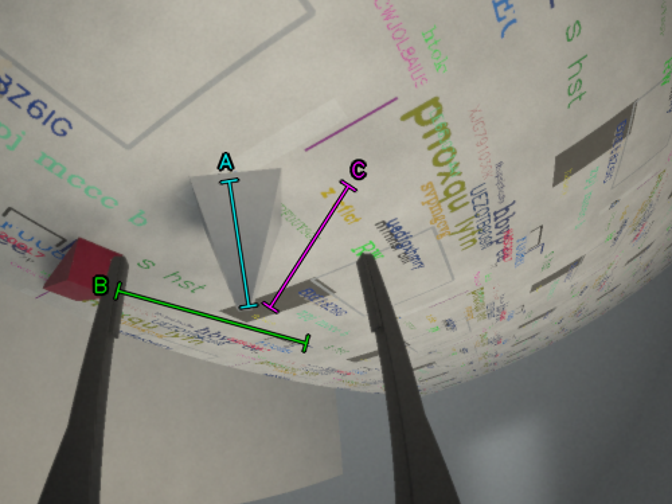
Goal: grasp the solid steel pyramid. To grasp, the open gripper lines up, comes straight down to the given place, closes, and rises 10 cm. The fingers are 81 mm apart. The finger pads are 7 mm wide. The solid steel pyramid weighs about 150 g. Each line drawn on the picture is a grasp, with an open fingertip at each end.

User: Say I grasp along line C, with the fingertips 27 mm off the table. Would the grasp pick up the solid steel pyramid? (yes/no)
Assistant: no
